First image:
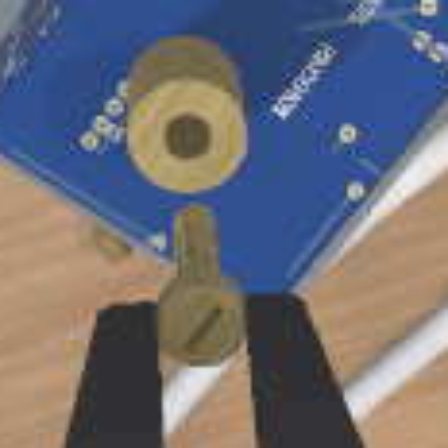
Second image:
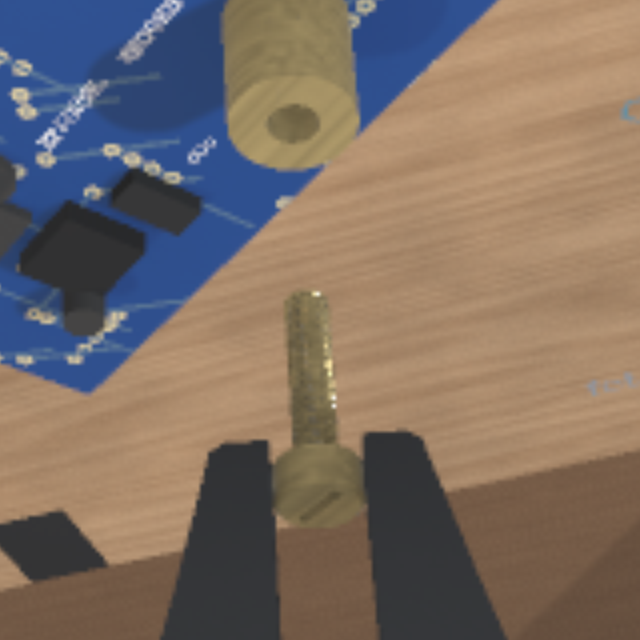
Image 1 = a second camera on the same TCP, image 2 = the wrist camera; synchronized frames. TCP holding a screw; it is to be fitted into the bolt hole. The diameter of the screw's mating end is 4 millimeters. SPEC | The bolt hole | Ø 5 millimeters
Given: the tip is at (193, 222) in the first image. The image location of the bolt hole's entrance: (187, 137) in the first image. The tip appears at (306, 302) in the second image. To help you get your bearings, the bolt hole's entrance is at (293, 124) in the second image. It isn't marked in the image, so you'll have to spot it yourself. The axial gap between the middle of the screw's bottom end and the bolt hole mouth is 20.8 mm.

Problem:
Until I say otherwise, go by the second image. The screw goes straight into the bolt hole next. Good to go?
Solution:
Yes. It's lined up and straight, so guide it straight in.
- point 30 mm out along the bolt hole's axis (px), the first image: (196, 265)
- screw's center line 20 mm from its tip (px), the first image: (201, 323)
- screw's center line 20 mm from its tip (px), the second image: (319, 494)
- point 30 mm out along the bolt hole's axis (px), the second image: (312, 387)
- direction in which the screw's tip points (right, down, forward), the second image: [-0.08, -0.88, 0.48]
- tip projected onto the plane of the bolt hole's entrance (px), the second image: (293, 124)
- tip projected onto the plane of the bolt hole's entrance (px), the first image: (187, 136)
